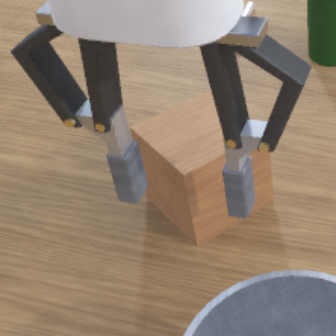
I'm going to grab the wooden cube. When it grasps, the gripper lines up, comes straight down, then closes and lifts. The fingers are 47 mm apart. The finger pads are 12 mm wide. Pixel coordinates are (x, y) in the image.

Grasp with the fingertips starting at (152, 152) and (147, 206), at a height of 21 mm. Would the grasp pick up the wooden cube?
No.
